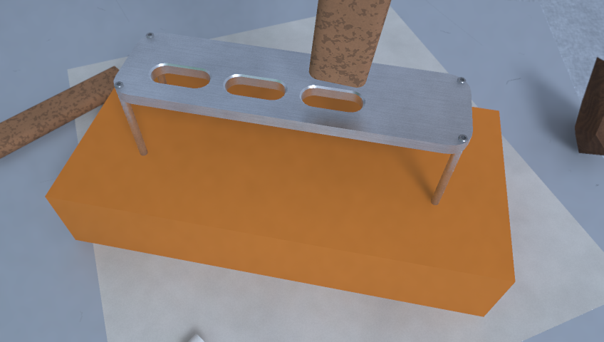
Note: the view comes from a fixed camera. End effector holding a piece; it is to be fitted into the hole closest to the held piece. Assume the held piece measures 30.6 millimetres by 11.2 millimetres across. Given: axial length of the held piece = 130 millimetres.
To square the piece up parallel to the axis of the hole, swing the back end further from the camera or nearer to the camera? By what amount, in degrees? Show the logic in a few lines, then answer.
If it were straight, the piece would be seen about 49° from end-on
It's seen about 40° from end-on
Its back end leans 49 - 40 = 9° nearer to the camera, so its lower end points further from the camera
Answer: 9° further
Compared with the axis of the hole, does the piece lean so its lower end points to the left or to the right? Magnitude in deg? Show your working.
Lower end at (337, 75)
30 mm back along its center line: (346, 34)
If it were straight, that would be at (343, 26)
The difference has a component of 4.3 px to the right
At about 2.13 px/mm, that's 4.3 / 2.13 = 2.0 mm
Its back end leans asin(2.0 / 30) = 4° that way, so its lower end points to the left
Answer: 4° left
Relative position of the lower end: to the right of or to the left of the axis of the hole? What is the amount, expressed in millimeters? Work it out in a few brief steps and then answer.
Lower end at (337, 75), hole at (332, 98)
Gap along the axis ≈ 17.0 mm
Pushed straight in, it lands at (334, 98)
Its miss has a component of 2.6 px to the right
Scale that way ≈ 1.81 px/mm
Offset = 2.6 / 1.81 = 1.4 mm
Answer: 1.4 mm right
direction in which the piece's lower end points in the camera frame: [-0.07, 0.46, 0.89]
